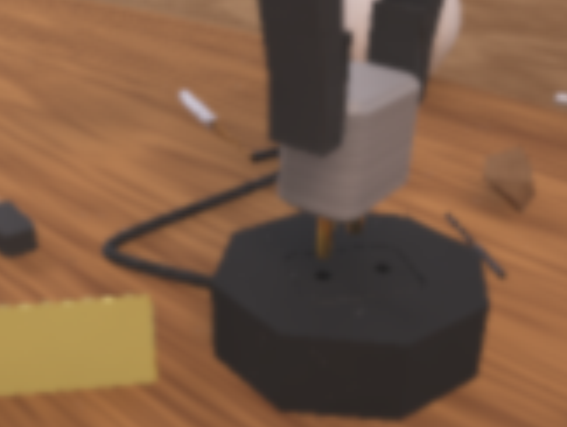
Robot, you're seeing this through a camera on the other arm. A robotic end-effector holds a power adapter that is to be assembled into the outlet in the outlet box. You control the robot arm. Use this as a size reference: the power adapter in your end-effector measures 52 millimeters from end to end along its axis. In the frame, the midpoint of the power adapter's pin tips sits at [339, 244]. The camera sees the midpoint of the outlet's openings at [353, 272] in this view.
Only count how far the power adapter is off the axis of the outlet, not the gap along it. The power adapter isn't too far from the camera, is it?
Yes, it is.
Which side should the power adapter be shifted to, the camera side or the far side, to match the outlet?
The camera side, 5.1 mm.
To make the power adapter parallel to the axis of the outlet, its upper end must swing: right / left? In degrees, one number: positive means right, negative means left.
-2
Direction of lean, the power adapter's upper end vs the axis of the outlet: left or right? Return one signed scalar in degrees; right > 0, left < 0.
+2
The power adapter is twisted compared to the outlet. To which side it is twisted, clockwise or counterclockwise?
Counterclockwise
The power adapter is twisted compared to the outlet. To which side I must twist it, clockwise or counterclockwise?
Clockwise
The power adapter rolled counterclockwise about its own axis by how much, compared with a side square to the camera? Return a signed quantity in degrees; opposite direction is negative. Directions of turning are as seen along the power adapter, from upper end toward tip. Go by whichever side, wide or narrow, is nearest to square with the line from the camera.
-28
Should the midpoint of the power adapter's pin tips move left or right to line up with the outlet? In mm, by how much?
right, 4.6 mm
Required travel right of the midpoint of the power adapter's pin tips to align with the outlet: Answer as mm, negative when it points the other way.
+4.6
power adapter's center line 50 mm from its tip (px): [355, 86]
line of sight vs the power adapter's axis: 61°
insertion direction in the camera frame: [-0.05, 0.90, 0.44]
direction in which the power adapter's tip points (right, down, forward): [-0.09, 0.88, 0.47]
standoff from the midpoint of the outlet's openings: 6.5 mm
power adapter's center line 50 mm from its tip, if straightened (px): [348, 84]
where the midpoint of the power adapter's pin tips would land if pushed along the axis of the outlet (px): [338, 263]
